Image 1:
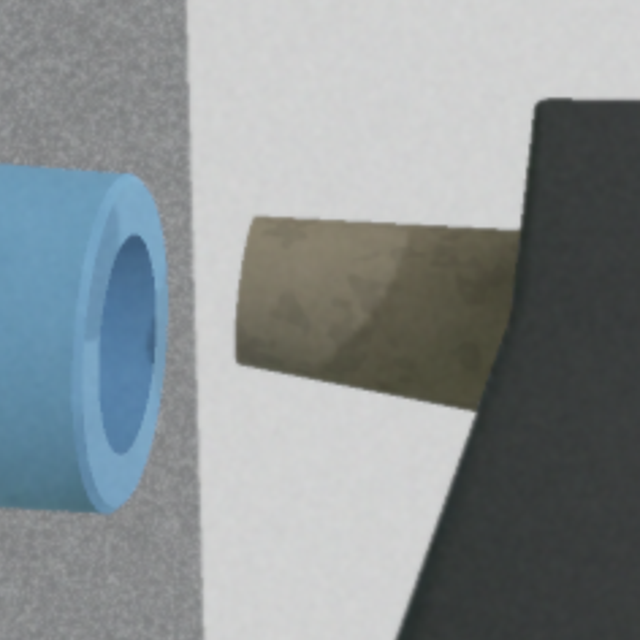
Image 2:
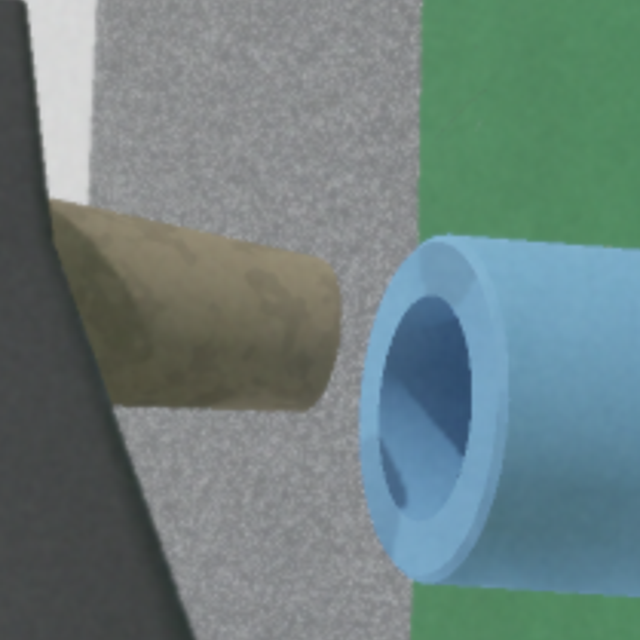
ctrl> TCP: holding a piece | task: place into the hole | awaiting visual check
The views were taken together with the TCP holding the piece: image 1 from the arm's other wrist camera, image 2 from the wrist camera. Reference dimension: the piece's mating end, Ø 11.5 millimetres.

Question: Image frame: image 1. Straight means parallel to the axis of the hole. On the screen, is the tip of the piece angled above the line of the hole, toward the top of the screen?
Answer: Yes
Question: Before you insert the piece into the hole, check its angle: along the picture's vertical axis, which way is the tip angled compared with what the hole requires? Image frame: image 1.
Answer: Up
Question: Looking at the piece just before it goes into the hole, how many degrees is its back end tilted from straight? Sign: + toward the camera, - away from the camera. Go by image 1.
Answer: -4°
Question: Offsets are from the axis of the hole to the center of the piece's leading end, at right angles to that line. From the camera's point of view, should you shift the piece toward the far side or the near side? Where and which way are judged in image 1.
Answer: The near side
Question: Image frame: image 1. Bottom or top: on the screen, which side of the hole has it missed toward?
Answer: top
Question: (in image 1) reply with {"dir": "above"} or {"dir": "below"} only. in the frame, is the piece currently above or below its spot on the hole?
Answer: {"dir": "above"}
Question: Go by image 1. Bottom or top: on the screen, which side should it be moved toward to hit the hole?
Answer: bottom
